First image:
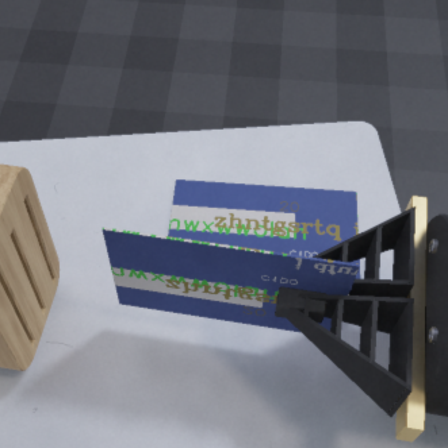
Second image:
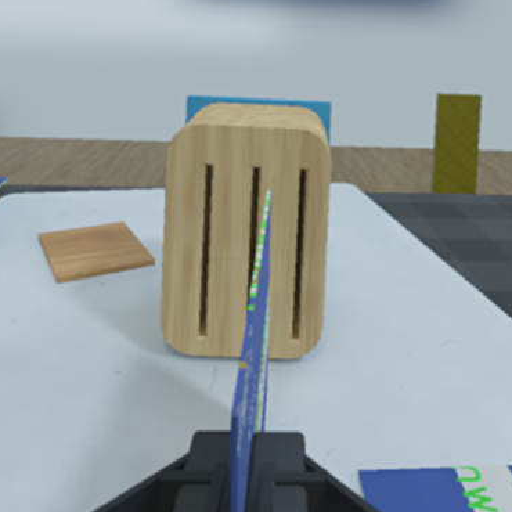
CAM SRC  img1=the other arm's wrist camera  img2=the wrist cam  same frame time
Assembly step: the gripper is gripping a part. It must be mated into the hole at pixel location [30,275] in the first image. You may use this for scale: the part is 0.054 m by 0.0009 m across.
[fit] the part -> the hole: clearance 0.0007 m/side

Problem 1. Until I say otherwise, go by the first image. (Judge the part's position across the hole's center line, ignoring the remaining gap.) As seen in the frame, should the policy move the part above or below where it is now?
Below

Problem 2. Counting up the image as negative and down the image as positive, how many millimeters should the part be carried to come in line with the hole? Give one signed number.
+7 mm

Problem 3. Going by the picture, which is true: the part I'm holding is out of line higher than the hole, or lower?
higher
